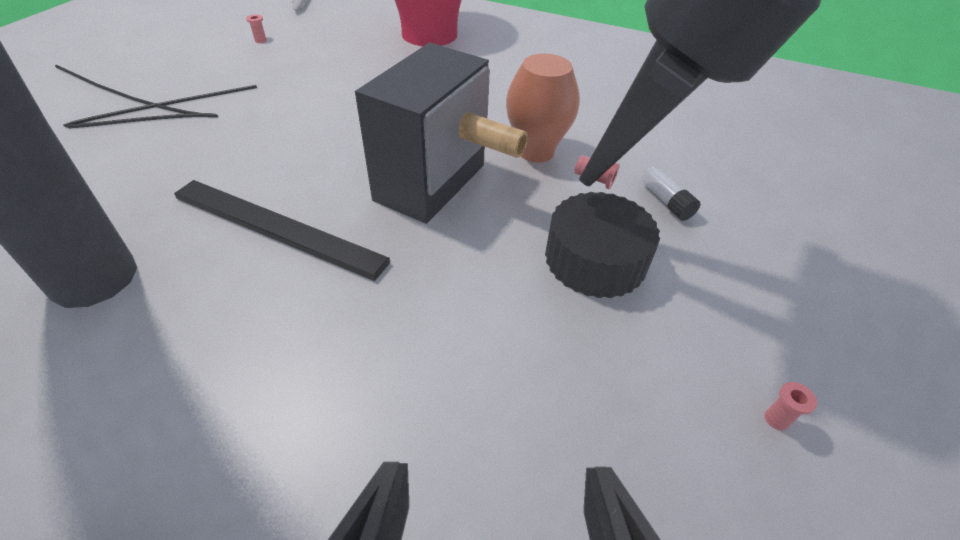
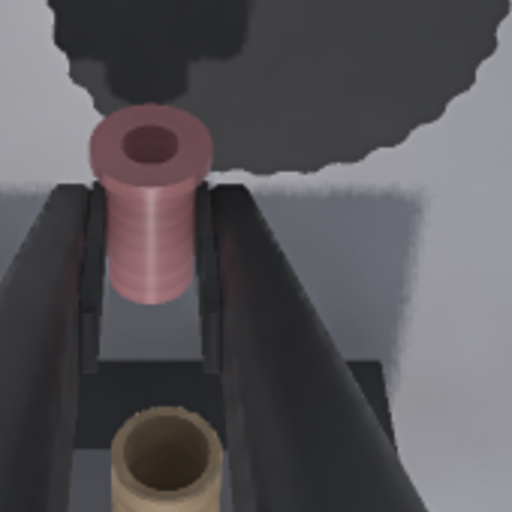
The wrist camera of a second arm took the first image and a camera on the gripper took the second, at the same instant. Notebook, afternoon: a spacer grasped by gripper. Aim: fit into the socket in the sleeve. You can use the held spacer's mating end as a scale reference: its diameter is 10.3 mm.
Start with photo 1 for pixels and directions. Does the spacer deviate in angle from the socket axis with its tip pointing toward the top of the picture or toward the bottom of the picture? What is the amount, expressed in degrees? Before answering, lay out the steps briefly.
Tip at (578, 164)
20 mm back along its center line: (613, 176)
If it were straight, that would be at (613, 176)
The difference has a component of 0.0 px toward the bottom of the picture
At about 1.98 px/mm, that's 0.0 / 1.98 = 0.0 mm
Its tail end leans asin(0.0 / 20) = 0° that way
=> 0 degrees
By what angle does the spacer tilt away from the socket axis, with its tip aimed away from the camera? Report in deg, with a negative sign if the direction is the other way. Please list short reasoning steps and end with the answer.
If it were straight, the spacer would be seen about 77° from end-on
It's seen about 77° from end-on
Its tail end leans 77 - 77 = 0°
=> 0
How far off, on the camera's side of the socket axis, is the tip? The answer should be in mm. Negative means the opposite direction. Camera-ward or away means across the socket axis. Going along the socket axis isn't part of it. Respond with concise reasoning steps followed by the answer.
Photo 1: tip at (578, 164), socket at (521, 145)
Photo 2: tip at (150, 270), socket at (166, 451)
Let g be the gap along the axis, d the offset away from photo 1's camera, and s the offset downward in photo 1
s ≈ -0.1 mm
In photo 1 it looks 32.0 mm out along the axis: 0.94 g + 0.33 d = 32.0
In photo 2 it looks -2.2 mm across the axis (right is positive): -0.82 d + 0.57 s = -2.2
Solving: g = 33.1 mm, d = 2.6 mm
=> -2.6
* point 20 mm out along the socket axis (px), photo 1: (555, 156)
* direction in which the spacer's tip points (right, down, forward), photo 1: [-0.87, -0.38, 0.32]
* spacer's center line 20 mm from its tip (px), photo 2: (150, 145)
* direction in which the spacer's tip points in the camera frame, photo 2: [0.00, 0.84, 0.54]
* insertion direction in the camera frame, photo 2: [0.00, 0.84, 0.54]
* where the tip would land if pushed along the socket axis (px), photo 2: (150, 442)
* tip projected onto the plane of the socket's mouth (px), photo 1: (523, 145)
